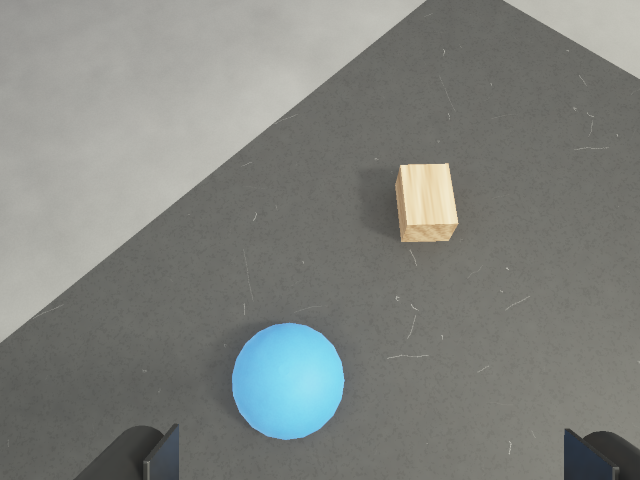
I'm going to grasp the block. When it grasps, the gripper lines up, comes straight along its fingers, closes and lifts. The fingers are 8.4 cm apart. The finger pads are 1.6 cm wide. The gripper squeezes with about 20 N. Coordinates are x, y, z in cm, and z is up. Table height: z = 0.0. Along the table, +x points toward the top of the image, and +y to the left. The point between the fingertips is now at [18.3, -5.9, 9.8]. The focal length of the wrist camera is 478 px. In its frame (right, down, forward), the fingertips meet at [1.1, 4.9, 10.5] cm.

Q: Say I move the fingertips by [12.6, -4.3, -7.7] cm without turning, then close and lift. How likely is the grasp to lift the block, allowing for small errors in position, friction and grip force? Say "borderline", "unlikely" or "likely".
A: borderline
